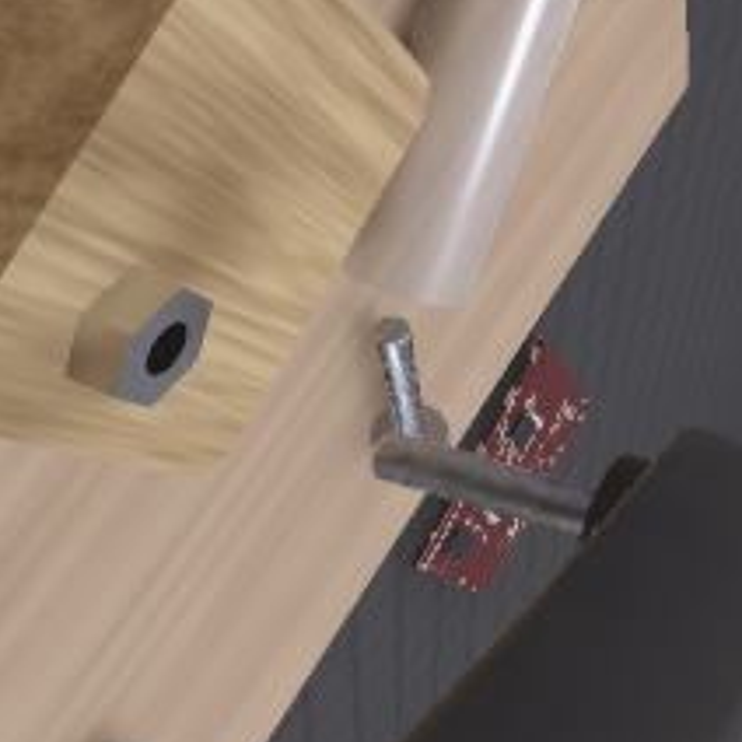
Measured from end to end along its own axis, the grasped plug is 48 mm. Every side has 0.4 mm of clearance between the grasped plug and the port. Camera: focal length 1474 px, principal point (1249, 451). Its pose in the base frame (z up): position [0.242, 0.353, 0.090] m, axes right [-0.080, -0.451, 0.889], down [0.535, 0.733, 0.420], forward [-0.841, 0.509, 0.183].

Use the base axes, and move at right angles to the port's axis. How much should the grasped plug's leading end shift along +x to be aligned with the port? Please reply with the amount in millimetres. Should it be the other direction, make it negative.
-1.8
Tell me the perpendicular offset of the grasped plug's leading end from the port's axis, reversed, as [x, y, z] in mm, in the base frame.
[-1.8, 0.3, 0.0]
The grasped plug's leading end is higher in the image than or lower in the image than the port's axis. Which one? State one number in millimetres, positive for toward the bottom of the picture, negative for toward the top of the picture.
1.0
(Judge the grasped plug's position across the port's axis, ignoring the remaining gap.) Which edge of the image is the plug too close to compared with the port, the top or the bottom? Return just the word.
bottom
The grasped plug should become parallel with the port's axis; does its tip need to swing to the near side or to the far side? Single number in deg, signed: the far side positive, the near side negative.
-6
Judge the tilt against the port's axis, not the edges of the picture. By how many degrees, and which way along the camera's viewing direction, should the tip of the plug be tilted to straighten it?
6° toward the camera
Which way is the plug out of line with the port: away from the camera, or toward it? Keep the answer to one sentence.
It is out of line toward the camera.
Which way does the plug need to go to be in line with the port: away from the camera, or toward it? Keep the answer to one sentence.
It needs to go away from the camera.
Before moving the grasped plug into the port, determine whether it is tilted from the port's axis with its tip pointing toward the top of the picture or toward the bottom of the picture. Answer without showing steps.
down
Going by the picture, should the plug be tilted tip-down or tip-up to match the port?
tip-up
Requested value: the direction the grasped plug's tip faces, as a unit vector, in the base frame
[0.01, 0.16, -0.99]
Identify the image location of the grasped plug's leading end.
(380, 453)
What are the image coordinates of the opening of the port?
(166, 348)
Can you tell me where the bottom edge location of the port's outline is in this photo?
(150, 375)
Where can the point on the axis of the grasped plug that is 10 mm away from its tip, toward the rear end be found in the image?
(507, 489)
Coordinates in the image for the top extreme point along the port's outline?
(182, 322)
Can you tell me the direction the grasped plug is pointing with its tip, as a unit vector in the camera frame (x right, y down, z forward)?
[-0.95, -0.29, -0.11]
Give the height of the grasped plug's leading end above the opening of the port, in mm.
17.7
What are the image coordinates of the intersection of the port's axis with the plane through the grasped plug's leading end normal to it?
(392, 444)
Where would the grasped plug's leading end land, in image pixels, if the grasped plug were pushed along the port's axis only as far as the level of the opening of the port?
(150, 356)
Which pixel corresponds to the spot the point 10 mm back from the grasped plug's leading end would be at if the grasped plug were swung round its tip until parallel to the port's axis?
(504, 505)
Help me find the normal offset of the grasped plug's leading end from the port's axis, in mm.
1.8
